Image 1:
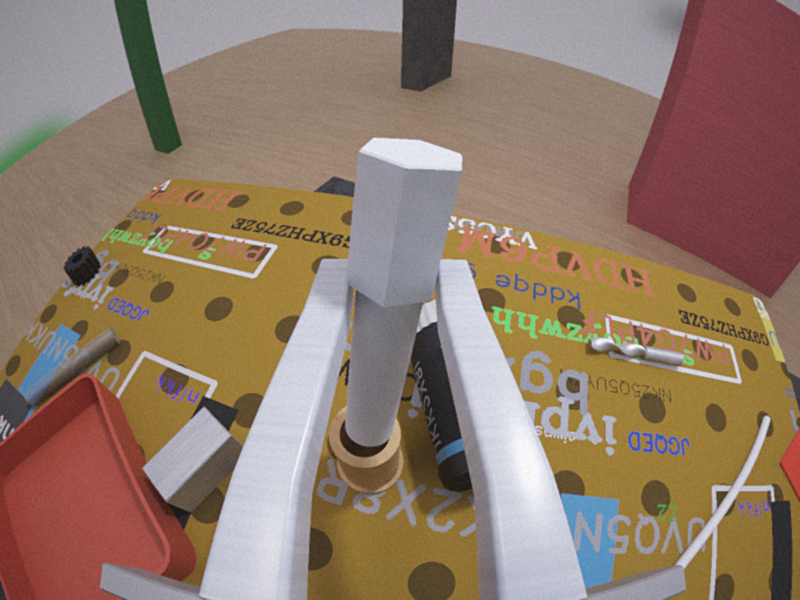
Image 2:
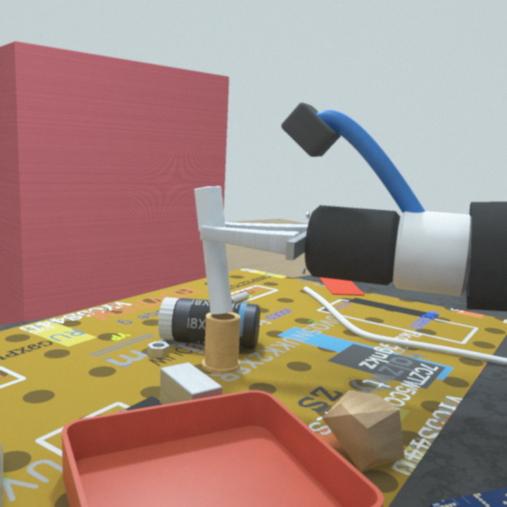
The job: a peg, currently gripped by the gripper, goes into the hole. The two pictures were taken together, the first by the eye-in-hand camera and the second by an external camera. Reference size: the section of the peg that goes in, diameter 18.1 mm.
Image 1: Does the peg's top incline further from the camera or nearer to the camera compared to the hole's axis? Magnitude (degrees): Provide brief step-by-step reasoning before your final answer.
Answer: Lower end at (369, 426)
50 mm back along its center line: (384, 329)
If it were straight, that would be at (359, 358)
The difference has a component of 27.6 px further from the camera
At about 3.02 px/mm, that's 27.6 / 3.02 = 9.1 mm
Its top leans asin(9.1 / 50) = 10° that way, so its lower end points nearer to the camera
Final answer: Further, 10 degrees
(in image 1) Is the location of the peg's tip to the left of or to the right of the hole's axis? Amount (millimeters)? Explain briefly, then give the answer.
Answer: Lower end at (369, 426), hole at (364, 433)
Gap along the axis ≈ 2.4 mm
Pushed straight in, it lands at (369, 428)
Its miss has a component of 5.8 px to the right
Scale that way ≈ 2.6 px/mm
Offset = 5.8 / 2.6 = 2.2 mm
Final answer: Right, 2.2 mm
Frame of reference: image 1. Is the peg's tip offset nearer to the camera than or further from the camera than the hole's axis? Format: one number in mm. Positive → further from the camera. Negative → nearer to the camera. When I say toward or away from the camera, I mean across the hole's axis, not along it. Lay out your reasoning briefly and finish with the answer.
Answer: Image 1: lower end at (369, 426), hole at (364, 433)
Image 2: lower end at (221, 312), hole at (223, 316)
Let g be the gap along the axis, d the offset away from image 1's camera, and s the offset to the right in image 1
s ≈ 2.2 mm
In image 1 it looks 2.4 mm out along the axis: 0.35 g + 0.94 d - 0.02 s = 2.4
In image 2 it looks 3.0 mm out along the axis: 0.95 g + 0.05 d + 0.3 s = 3.0
Solving: g = 2.4 mm, d = 1.7 mm
Final answer: 1.7
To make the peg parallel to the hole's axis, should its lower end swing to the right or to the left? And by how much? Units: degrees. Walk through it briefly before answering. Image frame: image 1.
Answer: Lower end at (369, 426)
50 mm back along its center line: (384, 329)
If it were straight, that would be at (359, 358)
The difference has a component of 30.3 px to the right
At about 3.63 px/mm, that's 30.3 / 3.63 = 8.3 mm
Its top leans asin(8.3 / 50) = 10° that way, so its lower end points to the left
Final answer: Right, 10 degrees
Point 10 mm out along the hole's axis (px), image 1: (362, 424)
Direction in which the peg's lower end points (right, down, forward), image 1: [-0.14, 0.79, 0.60]
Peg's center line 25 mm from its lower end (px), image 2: (218, 281)
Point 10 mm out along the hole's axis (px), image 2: (223, 304)
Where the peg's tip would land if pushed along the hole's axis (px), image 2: (221, 315)
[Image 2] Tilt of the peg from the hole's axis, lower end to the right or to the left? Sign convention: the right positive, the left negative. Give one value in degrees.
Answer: 9
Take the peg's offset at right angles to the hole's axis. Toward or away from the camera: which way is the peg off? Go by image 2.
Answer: Away from the camera
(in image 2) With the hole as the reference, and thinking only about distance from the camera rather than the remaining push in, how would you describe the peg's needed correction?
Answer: Closer to the camera
